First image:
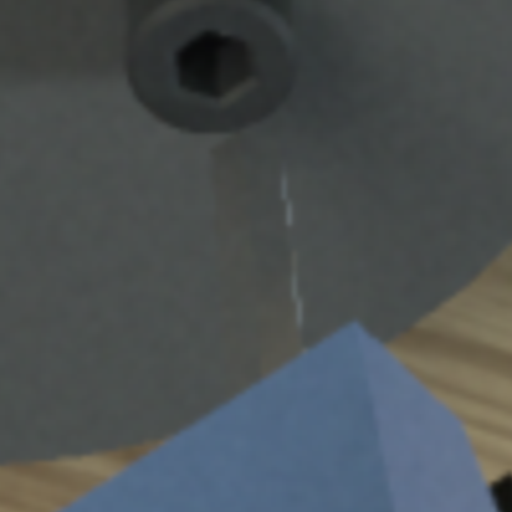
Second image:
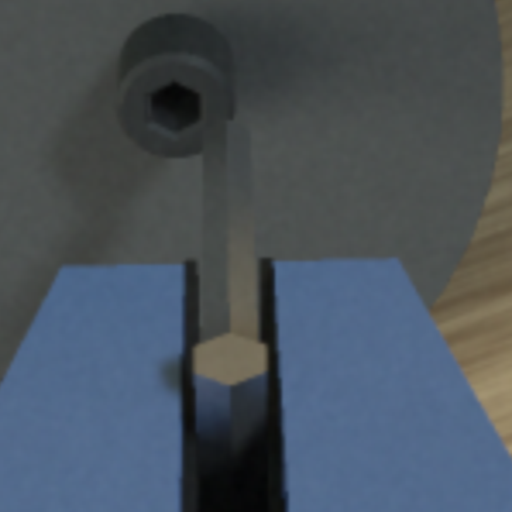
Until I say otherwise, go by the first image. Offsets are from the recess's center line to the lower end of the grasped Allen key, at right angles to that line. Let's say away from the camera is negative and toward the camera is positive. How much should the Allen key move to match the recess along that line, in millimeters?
+3 mm

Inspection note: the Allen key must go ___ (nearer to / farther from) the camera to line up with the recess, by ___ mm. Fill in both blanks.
Nearer to, 3 mm

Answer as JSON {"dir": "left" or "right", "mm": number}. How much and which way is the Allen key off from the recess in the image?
{"dir": "right", "mm": 1}

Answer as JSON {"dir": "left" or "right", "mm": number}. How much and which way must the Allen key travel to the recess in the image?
{"dir": "left", "mm": 1}

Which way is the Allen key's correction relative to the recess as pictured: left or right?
Left
